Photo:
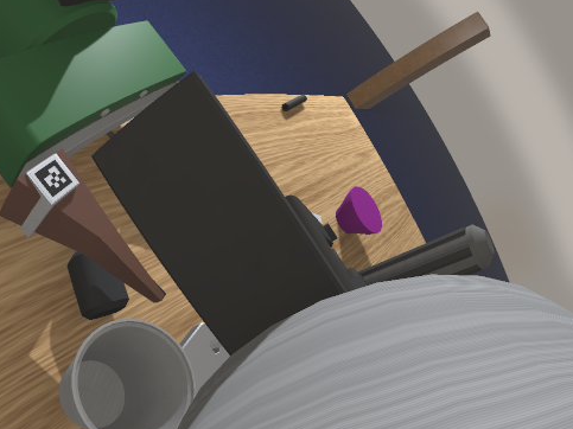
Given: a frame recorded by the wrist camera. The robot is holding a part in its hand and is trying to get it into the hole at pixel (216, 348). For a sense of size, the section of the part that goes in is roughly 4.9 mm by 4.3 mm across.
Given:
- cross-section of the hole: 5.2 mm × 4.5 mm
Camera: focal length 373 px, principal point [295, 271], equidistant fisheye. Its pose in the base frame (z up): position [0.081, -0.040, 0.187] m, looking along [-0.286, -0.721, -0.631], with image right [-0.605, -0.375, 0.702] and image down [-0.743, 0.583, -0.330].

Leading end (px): [212, 344]
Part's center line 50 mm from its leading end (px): [276, 322]
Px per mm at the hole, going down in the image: 1.7
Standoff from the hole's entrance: 14.3 mm
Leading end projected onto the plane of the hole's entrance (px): [198, 349]
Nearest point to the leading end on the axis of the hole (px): [230, 344]

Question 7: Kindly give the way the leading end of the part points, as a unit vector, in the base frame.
[0.00, 0.00, -1.00]

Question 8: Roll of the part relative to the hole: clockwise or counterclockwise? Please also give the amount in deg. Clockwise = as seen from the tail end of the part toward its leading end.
Can't tell exactly from this view: probably between 17 degrees clockwise and 23 degrees counterclockwise. A closer look or another angle would help.

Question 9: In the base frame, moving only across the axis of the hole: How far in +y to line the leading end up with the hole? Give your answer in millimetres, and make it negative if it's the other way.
-8.3

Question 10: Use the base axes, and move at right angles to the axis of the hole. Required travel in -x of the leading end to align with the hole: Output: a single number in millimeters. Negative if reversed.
+8.2

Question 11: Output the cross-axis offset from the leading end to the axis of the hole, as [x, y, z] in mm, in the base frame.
[-8.2, -8.3, 0.0]

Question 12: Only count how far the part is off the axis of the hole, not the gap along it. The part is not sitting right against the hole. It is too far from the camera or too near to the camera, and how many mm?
Too near to the camera, by 11.4 mm.

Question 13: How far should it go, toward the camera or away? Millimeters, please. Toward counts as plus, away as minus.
-11.4 mm
